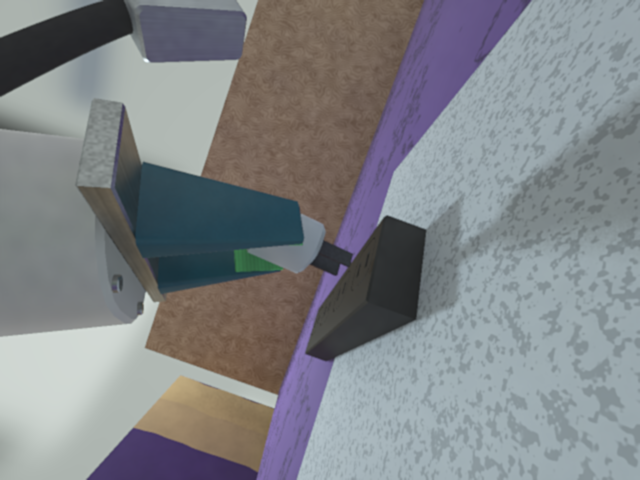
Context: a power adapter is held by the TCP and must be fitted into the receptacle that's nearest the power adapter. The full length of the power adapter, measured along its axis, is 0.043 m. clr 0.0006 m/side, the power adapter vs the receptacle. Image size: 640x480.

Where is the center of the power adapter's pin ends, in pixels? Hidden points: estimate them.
[344, 265]
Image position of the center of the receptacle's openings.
[362, 264]
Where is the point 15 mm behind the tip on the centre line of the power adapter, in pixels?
[314, 251]
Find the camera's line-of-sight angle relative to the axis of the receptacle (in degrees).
79
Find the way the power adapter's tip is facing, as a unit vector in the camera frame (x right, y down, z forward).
[0.89, 0.41, 0.19]
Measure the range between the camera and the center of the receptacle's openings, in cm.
13.7 cm
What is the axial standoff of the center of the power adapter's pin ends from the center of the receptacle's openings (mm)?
10
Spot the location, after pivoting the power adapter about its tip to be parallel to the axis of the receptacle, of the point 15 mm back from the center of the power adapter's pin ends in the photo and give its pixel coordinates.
[312, 254]
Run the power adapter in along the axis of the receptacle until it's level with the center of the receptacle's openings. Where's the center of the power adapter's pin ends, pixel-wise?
[365, 273]
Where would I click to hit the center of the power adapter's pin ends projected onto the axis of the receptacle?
[344, 258]
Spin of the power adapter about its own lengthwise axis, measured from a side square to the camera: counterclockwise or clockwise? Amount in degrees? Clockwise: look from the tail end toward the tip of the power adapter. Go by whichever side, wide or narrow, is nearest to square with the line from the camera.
28° counterclockwise
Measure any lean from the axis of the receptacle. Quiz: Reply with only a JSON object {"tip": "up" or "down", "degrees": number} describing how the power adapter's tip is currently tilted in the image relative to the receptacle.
{"tip": "down", "degrees": 4}
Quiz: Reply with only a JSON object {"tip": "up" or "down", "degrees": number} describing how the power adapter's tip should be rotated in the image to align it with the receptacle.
{"tip": "up", "degrees": 4}
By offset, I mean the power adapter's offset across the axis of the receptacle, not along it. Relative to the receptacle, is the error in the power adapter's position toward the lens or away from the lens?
Toward the lens
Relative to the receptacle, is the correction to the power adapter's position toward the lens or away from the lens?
Away from the lens
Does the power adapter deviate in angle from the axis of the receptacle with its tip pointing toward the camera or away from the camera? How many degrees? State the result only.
10° away
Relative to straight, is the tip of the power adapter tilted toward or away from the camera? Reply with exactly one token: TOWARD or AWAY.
AWAY
